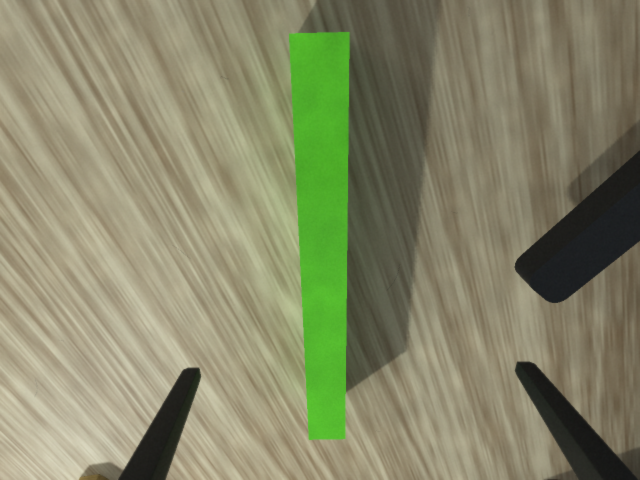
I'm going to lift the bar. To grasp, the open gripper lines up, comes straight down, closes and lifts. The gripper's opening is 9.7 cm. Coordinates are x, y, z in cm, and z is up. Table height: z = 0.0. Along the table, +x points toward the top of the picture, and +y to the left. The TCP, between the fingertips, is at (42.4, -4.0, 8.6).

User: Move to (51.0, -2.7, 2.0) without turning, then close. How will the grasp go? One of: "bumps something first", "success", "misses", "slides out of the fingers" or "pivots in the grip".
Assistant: success

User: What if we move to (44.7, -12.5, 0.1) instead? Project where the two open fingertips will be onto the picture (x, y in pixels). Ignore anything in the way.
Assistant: (419, 207) and (619, 202)

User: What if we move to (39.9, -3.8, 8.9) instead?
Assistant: (204, 436) and (499, 431)

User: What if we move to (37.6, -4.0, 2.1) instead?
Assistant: (248, 351) and (436, 348)
